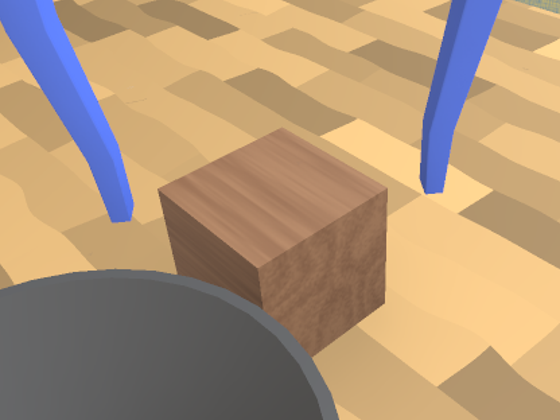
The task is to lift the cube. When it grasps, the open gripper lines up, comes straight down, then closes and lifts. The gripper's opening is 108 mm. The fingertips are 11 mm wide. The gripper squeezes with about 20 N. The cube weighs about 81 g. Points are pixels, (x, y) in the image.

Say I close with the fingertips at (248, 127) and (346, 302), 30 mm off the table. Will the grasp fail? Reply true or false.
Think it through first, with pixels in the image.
Way in: clear.
The fingers overlap it by 21 mm from their tips.
Width at the pads: 57 mm
Once gripped, the pads press on it about 10° from head-on.
Weight: about 81 g
Center of mass: (278, 249), 12 mm horizontally from the middle of where it's gripped
The pads can hold that.
Answer: false
